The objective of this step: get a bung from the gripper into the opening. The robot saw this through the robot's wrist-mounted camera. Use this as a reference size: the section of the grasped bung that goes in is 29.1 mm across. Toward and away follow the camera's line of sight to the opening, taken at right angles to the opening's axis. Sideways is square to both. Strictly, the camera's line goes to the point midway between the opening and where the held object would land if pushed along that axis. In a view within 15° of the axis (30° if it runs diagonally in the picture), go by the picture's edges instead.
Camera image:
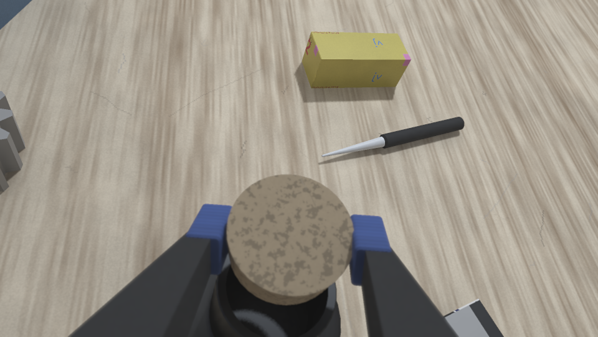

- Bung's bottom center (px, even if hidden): (278, 262)
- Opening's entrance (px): (278, 285)
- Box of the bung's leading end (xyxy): [239, 226, 317, 302]
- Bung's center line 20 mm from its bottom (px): (289, 236)
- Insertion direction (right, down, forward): [-0.22, 0.57, 0.79]
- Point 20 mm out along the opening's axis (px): (294, 256)
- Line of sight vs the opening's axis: 24°
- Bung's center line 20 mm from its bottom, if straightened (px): (294, 230)
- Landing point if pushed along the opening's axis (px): (275, 268)
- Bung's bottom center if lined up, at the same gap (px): (281, 279)
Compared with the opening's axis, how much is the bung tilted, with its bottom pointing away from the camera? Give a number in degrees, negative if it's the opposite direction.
6
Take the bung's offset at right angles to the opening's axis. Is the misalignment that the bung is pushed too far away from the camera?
Yes
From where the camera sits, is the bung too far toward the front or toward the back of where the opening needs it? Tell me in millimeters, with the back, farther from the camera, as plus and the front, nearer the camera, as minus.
+4.1 mm
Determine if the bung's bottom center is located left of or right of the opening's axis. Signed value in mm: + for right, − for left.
-2.9
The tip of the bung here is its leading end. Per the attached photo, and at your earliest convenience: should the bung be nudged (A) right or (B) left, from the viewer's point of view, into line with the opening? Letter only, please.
A
